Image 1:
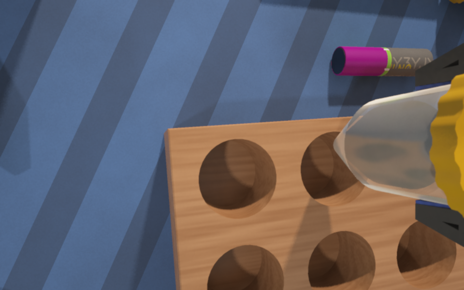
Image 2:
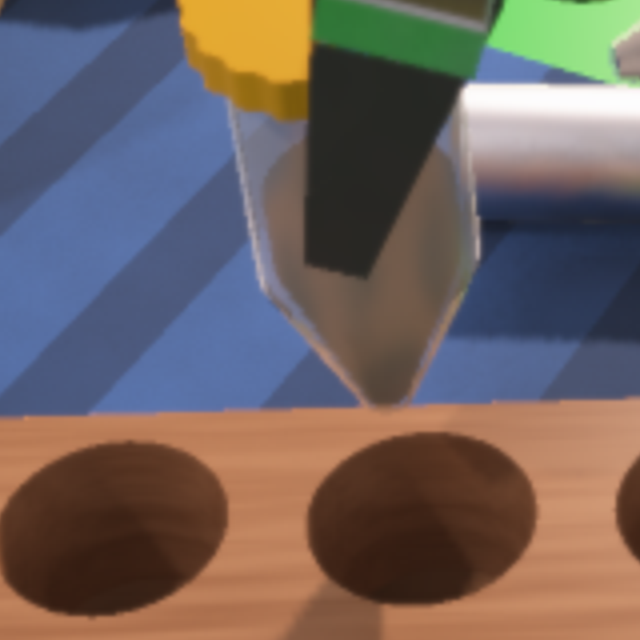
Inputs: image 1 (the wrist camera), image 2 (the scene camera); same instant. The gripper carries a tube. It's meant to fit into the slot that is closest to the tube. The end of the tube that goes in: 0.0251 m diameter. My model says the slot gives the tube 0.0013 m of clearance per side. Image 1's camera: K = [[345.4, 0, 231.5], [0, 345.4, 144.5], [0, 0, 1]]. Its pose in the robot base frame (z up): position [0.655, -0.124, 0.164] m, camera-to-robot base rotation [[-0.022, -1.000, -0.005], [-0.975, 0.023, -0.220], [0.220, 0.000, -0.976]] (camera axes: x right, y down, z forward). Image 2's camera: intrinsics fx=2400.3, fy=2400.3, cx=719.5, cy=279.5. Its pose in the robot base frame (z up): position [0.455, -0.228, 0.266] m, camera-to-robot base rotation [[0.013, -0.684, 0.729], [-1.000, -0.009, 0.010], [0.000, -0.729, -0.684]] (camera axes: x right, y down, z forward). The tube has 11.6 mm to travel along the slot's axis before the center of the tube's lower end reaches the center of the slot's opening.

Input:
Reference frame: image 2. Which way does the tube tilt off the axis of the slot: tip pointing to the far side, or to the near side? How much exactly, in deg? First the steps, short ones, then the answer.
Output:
If it were straight, the tube would be seen about 45° from end-on
It's seen about 45° from end-on
Its rear end leans 45 - 45 = 0°
So: 0°
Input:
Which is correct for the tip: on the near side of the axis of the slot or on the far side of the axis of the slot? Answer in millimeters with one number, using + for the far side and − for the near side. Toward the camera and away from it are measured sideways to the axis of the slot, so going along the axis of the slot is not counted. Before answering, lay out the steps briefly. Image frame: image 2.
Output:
Image 2: tip at (387, 394), slot at (422, 516)
Image 1: tip at (341, 144), slot at (335, 169)
Let g be the gap along the axis, d the offset away from image 2's camera, and s the offset to the right in image 2
s ≈ -2.1 mm
In image 2 it looks 14.9 mm out along the axis: 0.66 g + 0.75 d = 14.9
In image 1 it looks -8.2 mm across the axis (down is positive): -0.94 d - 0.35 s = -8.2
Solving: g = 11.8 mm, d = 9.5 mm
So: 9.5
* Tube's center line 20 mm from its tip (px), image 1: (380, 144)
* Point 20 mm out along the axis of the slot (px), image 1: (368, 173)
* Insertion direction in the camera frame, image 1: [-0.22, 0.00, 0.98]
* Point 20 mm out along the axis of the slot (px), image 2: (407, 400)
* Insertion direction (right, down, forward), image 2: [0.00, 0.73, 0.68]
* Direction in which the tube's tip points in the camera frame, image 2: [0.00, 0.73, 0.68]
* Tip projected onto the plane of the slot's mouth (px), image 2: (396, 460)
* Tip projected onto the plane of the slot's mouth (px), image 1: (325, 144)
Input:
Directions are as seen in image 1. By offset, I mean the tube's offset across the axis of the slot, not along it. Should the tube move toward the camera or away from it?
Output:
away
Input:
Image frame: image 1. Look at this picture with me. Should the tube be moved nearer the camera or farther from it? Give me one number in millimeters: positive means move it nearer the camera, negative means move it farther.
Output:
-4.8 mm
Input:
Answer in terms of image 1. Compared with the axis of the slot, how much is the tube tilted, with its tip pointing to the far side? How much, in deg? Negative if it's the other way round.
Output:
0
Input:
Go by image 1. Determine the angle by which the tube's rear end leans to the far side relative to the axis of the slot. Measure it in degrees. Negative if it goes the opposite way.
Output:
0
